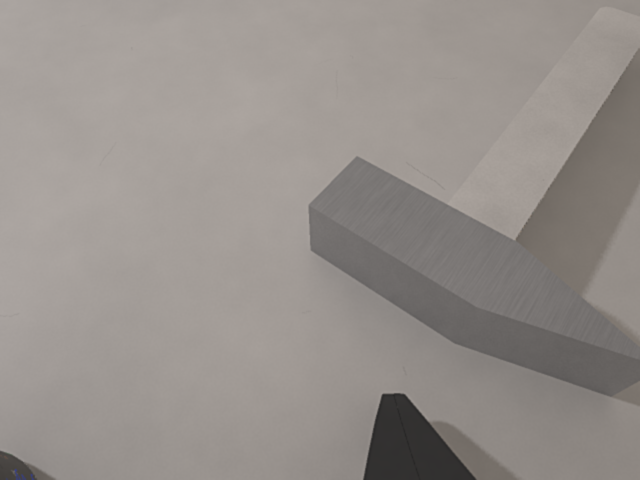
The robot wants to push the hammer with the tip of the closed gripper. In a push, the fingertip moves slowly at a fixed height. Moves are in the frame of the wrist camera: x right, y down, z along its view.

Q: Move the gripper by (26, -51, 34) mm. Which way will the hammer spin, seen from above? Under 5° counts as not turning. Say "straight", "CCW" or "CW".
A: straight

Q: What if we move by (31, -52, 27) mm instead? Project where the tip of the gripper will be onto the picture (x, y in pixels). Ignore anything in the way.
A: (459, 245)

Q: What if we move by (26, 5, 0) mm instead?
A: (468, 414)
